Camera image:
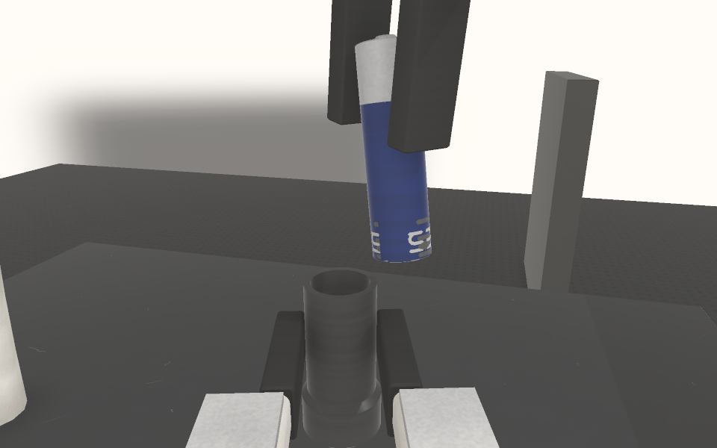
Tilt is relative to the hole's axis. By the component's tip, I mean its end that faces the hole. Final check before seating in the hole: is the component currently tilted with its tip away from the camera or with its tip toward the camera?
It is tilted with its tip 8° toward the camera.
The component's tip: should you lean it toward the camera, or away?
away
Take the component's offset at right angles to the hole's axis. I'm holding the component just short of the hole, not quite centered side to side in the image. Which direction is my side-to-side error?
Rightward.
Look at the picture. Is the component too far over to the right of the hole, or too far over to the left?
right
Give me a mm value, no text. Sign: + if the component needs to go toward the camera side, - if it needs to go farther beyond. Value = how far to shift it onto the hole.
-4
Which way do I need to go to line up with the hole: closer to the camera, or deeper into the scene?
Deeper into the scene.
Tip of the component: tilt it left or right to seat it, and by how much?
Left by 5°
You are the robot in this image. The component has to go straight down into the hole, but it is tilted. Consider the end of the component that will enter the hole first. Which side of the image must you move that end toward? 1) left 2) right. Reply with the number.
1
